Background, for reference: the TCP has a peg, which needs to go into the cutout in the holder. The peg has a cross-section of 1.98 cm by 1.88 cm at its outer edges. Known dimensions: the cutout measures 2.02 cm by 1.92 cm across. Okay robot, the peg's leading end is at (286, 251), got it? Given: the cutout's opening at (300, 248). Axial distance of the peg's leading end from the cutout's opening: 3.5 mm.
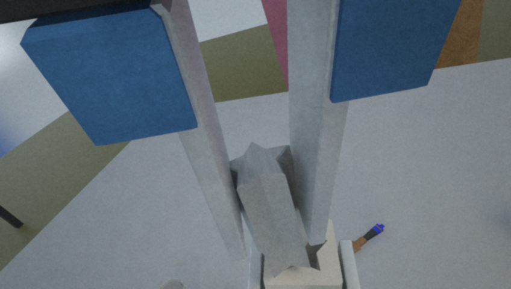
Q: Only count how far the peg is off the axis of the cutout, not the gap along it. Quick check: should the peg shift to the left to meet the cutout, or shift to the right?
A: It should shift to the right.

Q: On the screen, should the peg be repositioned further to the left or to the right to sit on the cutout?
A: It should be repositioned further to the right.

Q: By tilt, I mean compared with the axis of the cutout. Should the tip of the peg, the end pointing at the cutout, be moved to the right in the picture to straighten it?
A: No

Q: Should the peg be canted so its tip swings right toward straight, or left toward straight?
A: Left

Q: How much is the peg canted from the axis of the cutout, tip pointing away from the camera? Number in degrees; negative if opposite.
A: -1

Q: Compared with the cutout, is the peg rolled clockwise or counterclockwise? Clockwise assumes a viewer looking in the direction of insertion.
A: counterclockwise

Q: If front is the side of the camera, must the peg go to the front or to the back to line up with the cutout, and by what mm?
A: To the back, 3 mm.

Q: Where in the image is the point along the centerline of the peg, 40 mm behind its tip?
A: (256, 163)

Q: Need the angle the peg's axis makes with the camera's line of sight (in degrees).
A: 35°

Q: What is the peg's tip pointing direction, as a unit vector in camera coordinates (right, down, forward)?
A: [0.26, 0.80, 0.55]

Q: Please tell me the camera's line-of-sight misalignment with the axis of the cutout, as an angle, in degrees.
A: 34°

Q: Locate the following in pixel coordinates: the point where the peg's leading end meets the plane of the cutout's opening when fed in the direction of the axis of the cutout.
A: (287, 257)

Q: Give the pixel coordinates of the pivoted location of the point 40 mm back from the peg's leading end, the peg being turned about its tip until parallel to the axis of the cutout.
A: (277, 161)
